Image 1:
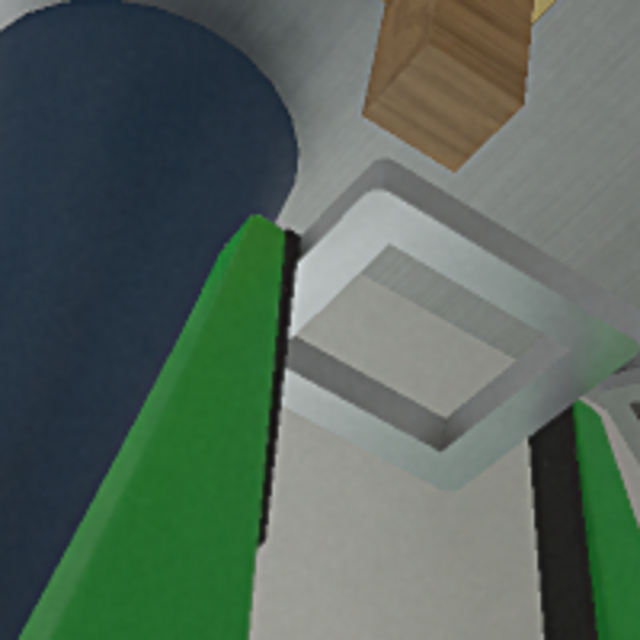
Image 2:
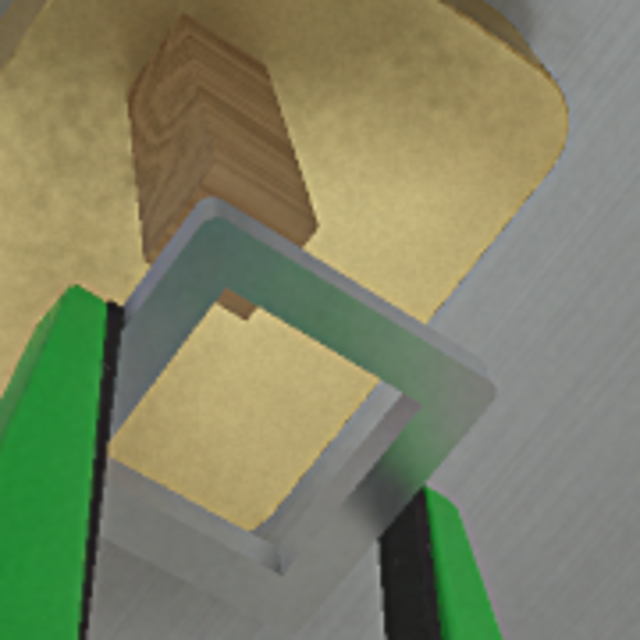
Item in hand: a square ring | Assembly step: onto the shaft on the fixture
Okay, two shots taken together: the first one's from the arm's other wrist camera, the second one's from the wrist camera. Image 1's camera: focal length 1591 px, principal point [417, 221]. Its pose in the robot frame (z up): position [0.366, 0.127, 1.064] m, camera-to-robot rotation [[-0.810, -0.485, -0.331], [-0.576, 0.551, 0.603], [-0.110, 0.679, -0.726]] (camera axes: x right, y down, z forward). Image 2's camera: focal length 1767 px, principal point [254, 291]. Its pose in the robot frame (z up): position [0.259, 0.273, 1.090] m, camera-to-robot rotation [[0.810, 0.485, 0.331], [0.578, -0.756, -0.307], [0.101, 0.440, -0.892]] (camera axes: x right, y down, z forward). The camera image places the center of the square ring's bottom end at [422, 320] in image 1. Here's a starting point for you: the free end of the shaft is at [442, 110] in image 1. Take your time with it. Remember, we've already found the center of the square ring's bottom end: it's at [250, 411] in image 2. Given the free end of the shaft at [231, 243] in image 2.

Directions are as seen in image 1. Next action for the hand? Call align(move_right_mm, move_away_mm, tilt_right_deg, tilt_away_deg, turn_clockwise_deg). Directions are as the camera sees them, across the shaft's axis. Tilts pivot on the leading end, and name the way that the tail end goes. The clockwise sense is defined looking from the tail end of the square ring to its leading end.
align(-1.2, 1.0, 0, 0, 0)
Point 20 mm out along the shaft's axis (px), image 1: [421, 239]
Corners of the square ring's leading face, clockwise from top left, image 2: [206, 188], [492, 364], [288, 608], [7, 459]
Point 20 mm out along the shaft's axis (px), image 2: [252, 337]
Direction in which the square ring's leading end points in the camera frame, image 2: [-0.10, -0.44, 0.89]
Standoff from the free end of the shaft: 32 mm
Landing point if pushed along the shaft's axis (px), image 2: [218, 252]
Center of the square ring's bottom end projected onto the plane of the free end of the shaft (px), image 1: [454, 105]

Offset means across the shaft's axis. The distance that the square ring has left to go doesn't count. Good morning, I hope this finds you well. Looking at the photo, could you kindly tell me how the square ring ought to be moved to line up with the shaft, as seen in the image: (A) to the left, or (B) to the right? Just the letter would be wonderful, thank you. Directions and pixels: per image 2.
B

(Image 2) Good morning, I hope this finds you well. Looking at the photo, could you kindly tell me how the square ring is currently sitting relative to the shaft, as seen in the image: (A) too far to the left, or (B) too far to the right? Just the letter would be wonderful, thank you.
A
